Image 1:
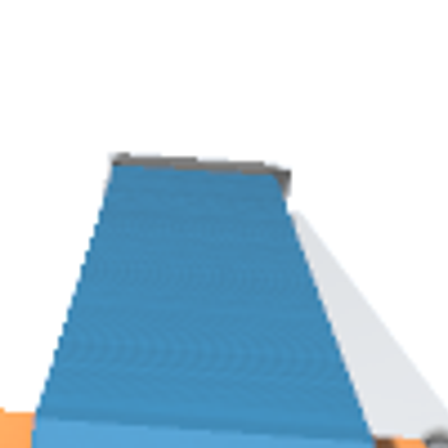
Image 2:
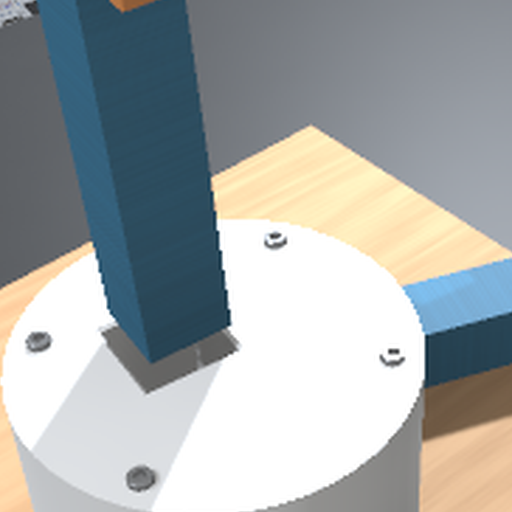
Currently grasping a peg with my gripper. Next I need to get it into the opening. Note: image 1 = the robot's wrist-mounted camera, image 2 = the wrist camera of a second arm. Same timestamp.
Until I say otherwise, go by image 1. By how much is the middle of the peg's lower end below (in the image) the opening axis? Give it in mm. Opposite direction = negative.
-1.5

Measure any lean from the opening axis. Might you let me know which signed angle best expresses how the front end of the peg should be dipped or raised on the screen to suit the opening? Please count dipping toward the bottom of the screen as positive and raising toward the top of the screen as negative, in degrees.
+2°

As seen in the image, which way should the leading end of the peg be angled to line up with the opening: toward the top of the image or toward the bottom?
bottom

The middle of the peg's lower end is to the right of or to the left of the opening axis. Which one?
Left
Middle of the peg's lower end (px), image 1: (189, 249)
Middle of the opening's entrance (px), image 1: (196, 254)
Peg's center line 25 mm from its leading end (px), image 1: (189, 293)
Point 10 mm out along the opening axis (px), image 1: (197, 267)
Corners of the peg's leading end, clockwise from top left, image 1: (113, 164), (275, 175), (263, 333), (103, 322)
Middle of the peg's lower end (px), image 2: (169, 318)
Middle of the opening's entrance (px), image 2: (168, 338)
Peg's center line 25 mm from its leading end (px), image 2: (154, 239)
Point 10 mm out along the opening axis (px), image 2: (164, 308)
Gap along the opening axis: 5.0 mm
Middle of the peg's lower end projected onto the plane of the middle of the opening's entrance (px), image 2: (171, 333)
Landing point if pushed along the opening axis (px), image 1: (188, 243)
